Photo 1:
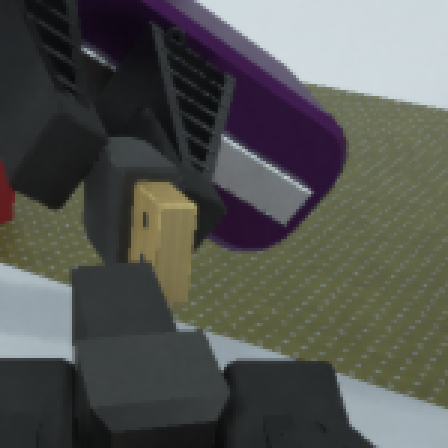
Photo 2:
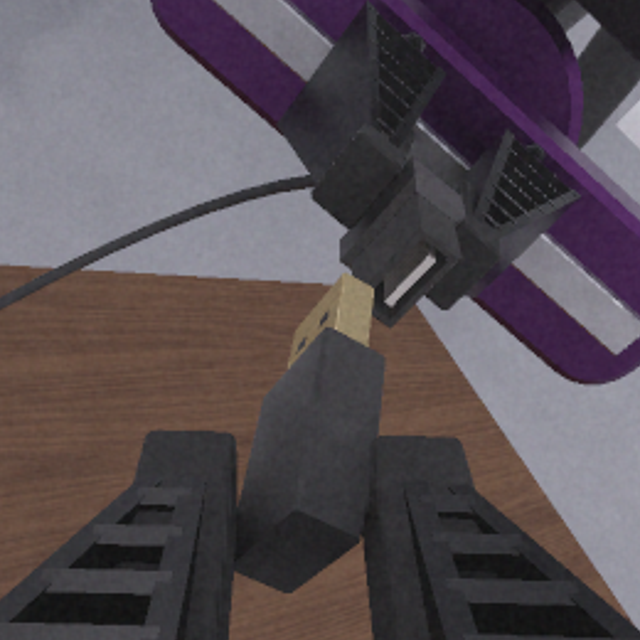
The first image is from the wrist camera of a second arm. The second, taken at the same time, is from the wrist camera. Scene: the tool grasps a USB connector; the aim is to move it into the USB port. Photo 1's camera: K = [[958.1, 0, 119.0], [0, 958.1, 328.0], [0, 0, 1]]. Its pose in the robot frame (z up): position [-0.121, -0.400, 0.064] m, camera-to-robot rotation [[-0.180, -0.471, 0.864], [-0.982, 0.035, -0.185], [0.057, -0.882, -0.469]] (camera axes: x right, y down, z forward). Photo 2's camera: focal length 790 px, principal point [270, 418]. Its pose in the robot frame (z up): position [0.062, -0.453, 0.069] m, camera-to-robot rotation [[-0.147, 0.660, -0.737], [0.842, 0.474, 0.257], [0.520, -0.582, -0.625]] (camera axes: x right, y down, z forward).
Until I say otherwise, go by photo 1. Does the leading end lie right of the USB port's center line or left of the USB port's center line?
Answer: Right
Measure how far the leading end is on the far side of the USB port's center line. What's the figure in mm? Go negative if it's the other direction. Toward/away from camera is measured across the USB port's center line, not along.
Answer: 5.9
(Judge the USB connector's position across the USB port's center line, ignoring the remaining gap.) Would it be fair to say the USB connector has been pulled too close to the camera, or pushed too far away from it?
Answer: pushed
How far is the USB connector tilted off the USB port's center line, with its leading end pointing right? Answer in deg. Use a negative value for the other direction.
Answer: 7
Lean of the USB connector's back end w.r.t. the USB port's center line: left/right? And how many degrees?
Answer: 7° left
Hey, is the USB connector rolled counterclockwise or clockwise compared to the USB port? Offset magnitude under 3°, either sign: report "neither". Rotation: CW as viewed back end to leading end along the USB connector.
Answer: Counterclockwise
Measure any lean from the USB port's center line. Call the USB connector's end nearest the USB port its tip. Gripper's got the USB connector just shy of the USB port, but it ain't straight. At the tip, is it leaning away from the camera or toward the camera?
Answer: Toward
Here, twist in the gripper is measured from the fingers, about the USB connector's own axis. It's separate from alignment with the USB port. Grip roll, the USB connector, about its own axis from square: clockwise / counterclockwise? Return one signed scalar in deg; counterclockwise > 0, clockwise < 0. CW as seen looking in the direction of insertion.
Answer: -28
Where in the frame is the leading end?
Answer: [174, 255]
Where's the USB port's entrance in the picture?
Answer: [110, 327]
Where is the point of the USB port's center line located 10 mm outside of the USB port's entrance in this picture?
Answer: [94, 275]
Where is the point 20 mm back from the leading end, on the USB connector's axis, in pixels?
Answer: [133, 210]
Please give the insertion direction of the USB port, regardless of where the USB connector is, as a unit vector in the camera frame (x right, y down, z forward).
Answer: [0.17, 0.56, -0.81]
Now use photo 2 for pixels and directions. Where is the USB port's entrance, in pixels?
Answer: [405, 280]
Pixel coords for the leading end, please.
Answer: [333, 310]
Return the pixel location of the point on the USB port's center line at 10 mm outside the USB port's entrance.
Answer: [408, 314]
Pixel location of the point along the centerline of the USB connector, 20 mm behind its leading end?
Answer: [313, 428]
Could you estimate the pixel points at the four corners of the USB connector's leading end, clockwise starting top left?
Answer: [344, 270], [375, 288], [323, 346], [294, 330]
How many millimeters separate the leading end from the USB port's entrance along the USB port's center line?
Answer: 17.3 mm
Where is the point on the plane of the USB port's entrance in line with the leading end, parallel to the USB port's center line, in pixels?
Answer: [337, 251]
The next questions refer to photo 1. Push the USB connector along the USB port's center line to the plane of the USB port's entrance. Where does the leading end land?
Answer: [211, 339]
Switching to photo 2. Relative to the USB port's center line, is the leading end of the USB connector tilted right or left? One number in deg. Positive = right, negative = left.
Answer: 5
